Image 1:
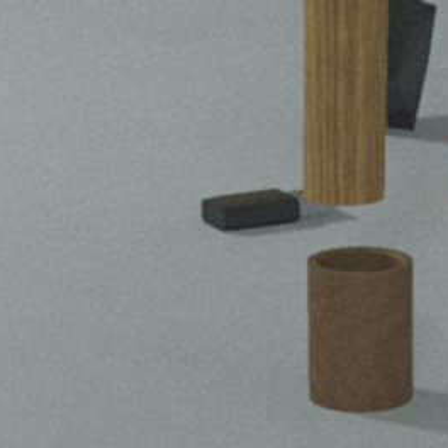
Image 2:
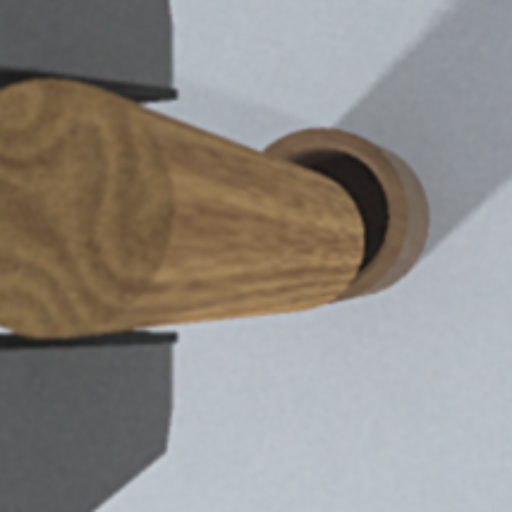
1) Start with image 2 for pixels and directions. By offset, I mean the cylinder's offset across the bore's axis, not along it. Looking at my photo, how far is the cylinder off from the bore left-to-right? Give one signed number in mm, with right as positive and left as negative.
-1.2 mm
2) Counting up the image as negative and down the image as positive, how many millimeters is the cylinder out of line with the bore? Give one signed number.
+3.3 mm
